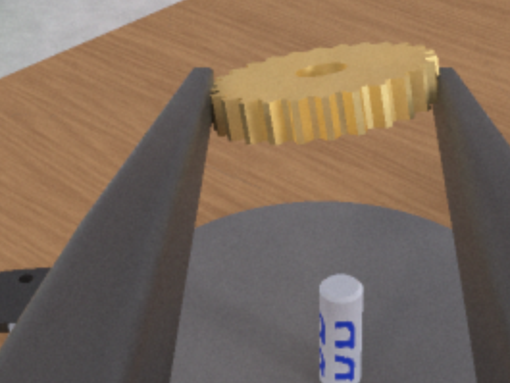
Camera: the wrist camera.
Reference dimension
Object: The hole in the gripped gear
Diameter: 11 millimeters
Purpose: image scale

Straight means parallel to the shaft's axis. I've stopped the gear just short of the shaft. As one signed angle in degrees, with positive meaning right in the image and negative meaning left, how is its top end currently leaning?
-9°
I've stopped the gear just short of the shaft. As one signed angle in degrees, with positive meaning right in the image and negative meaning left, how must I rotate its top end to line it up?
9°
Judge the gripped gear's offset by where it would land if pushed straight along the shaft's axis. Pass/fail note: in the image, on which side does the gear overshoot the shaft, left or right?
Left
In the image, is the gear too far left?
Yes
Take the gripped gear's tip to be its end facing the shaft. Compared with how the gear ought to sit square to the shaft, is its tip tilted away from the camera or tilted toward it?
Toward it
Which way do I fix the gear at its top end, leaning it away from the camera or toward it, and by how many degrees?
Toward the camera, 15°
